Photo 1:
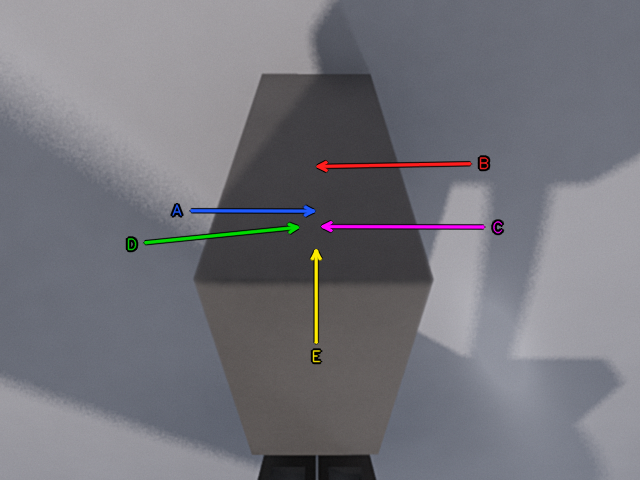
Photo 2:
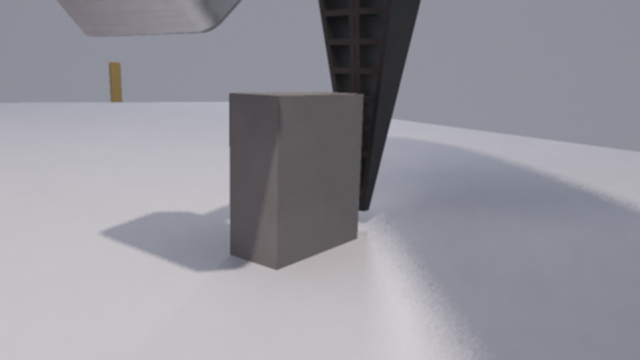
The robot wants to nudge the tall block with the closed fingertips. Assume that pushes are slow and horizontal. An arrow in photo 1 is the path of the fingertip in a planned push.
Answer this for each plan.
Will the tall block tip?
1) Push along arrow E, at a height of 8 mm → No.
